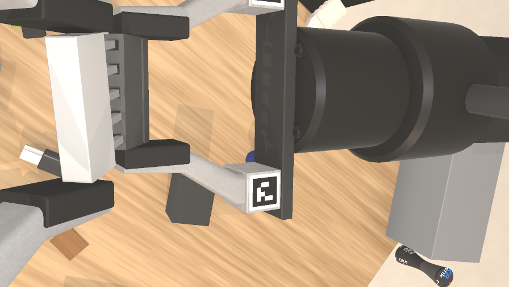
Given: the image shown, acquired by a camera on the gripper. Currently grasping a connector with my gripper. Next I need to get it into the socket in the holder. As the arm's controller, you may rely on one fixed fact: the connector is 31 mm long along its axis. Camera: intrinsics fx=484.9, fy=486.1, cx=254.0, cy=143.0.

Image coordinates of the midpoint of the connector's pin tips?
(115, 92)
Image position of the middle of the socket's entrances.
(114, 92)
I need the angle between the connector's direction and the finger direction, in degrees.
18
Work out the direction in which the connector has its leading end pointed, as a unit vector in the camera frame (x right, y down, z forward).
[0.14, -0.28, 0.95]
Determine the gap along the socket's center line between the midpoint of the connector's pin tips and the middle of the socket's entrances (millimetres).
3.5
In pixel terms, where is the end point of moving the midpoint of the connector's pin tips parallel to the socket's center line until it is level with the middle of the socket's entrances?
(120, 92)
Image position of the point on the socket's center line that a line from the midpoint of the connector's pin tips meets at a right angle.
(109, 92)
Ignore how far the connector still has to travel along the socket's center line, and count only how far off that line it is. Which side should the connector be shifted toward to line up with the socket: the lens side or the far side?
the far side
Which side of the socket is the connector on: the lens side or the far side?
the lens side
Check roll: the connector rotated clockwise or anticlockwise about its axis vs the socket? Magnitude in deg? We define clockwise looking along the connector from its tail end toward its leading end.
0°
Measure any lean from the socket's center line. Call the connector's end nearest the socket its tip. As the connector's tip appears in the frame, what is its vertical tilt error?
Tip tilted up
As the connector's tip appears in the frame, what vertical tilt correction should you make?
Tip tilted down
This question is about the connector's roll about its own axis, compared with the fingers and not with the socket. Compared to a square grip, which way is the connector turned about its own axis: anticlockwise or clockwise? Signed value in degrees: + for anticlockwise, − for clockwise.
0
